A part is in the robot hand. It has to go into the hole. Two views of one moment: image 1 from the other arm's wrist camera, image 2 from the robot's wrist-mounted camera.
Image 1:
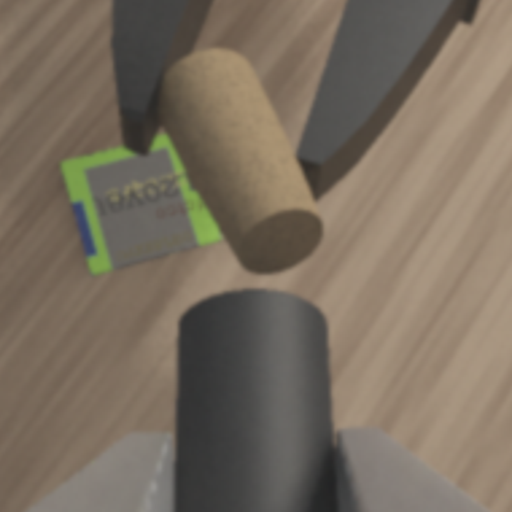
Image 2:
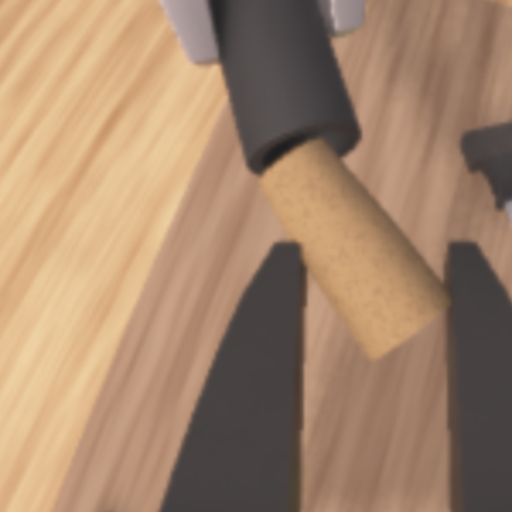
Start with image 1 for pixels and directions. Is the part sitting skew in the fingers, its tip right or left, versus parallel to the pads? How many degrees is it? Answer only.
Right, 36°

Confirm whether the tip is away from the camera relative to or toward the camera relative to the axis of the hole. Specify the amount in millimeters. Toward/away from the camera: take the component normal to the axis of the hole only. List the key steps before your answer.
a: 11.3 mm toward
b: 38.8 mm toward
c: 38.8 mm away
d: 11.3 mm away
Image 1: tip at (281, 242), hole at (252, 326)
Image 2: tip at (291, 162), hole at (305, 152)
Let g be the gap along the axis, d the offset away from image 1's camera, and s the offset to the right in image 1
s ≈ 4.0 mm
In image 1 it looks 10.8 mm out along the axis: 0.87 g - 0.49 d + 0.01 s = 10.8
In image 2 it looks 0.9 mm out along the axis: 0.92 g + 0.39 d - 0.05 s = 0.9
Solving: g = 6.0 mm, d = -11.3 mm
Answer: a

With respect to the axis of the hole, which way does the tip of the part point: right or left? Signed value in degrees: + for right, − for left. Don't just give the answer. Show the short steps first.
Tip at (281, 242)
30 mm back along its center line: (206, 97)
If it were straight, that would be at (275, 68)
The difference has a component of 69.4 px left
At about 6.94 px/mm, that's 69.4 / 6.94 = 10.0 mm
Its tail end leans asin(10.0 / 30) = 19° that way, so its tip points right
Answer: +19

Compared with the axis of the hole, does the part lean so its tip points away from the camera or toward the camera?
Toward
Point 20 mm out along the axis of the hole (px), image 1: (250, 205)
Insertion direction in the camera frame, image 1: [0.01, 0.86, -0.52]
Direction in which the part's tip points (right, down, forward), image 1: [0.34, 0.73, -0.59]
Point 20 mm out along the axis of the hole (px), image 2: (339, 262)
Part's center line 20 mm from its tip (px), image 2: (368, 270)
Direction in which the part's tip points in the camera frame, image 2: [-0.59, -0.78, 0.21]
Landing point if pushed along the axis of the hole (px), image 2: (281, 128)
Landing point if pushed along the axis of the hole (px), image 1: (282, 281)
